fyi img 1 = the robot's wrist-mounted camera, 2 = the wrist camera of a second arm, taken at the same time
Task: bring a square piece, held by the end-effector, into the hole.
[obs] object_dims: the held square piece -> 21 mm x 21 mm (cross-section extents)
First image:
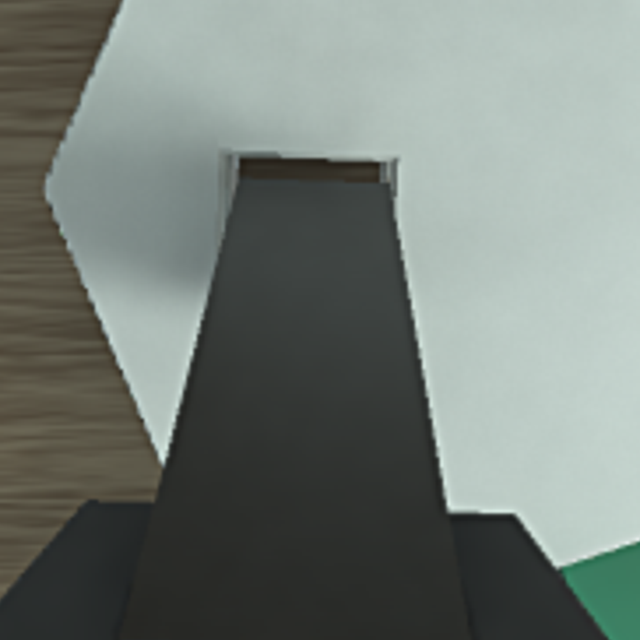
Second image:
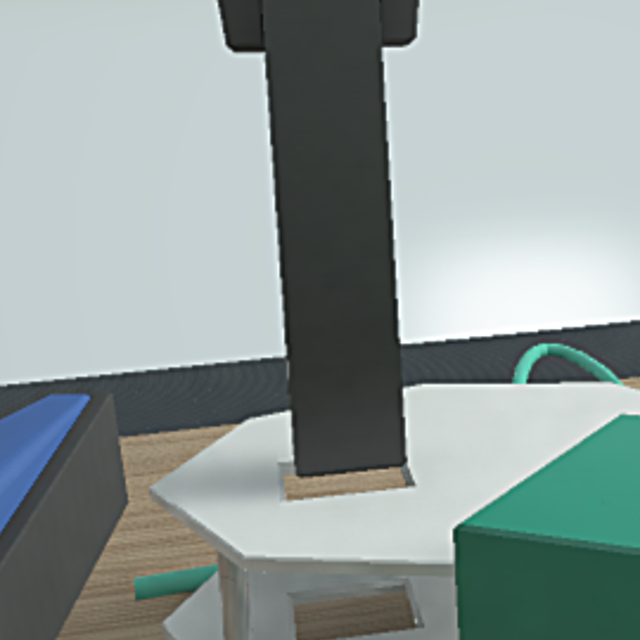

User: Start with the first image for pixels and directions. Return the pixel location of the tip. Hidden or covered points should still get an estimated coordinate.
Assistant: [311, 250]
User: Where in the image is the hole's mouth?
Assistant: [305, 239]
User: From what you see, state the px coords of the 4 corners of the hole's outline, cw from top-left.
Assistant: [225, 156], [391, 163], [383, 319], [221, 313]
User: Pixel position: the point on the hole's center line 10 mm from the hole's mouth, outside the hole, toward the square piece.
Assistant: [304, 261]
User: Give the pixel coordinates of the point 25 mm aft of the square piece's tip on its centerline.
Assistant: [309, 315]
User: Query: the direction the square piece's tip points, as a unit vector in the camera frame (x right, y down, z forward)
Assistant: [-0.01, -0.22, 0.98]
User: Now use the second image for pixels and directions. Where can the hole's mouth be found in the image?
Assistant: [344, 474]
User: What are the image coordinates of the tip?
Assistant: [348, 458]
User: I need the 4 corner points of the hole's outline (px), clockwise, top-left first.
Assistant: [282, 463], [396, 451], [410, 485], [285, 499]
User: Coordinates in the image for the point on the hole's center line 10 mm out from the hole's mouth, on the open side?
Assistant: [341, 425]
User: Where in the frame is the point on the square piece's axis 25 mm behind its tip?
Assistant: [340, 334]
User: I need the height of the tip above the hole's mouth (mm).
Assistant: 3
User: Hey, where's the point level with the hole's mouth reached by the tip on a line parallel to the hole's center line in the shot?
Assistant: [349, 474]
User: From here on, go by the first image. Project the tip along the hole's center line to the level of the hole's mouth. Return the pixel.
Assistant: [311, 243]
